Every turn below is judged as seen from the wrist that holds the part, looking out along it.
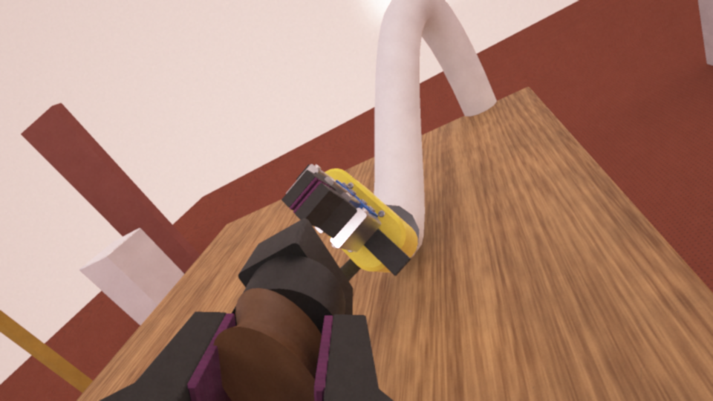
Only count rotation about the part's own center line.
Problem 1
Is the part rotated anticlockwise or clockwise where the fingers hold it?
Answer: anticlockwise
